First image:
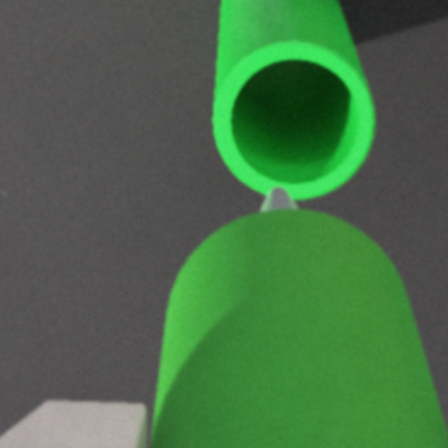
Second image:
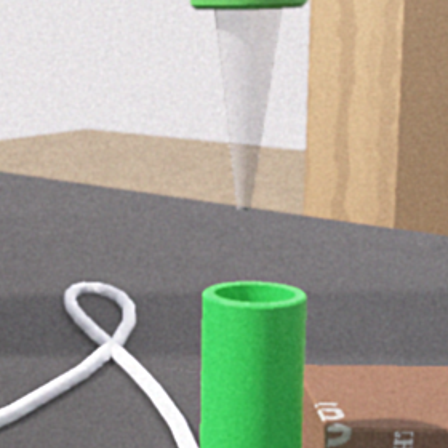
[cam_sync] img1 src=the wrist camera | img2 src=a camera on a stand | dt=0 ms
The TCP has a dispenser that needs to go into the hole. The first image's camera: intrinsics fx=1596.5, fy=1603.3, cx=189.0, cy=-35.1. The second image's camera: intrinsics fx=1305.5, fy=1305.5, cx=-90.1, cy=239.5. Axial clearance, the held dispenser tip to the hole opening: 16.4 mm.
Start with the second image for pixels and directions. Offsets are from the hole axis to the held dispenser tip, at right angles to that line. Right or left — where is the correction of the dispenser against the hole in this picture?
Right
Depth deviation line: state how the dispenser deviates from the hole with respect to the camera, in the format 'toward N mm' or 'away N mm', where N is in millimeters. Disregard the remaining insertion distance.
toward 3.9 mm
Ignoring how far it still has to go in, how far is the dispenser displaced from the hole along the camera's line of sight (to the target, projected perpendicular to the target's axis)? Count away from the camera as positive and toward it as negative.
-3.9 mm
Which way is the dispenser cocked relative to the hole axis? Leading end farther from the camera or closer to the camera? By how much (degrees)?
0 degrees
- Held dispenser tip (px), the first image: [278, 197]
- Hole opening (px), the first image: [294, 121]
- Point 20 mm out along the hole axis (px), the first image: [301, 170]
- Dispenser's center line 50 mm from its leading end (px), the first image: [294, 397]
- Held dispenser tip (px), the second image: [243, 209]
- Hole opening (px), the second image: [254, 293]
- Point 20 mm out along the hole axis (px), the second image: [256, 185]
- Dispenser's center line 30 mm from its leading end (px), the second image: [247, 39]
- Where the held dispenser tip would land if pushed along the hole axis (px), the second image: [242, 298]
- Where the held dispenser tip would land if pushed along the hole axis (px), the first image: [275, 155]
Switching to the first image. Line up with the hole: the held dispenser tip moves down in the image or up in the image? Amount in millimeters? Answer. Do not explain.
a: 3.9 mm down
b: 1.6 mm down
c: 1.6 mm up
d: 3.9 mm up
d
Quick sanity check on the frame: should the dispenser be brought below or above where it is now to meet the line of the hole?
Above
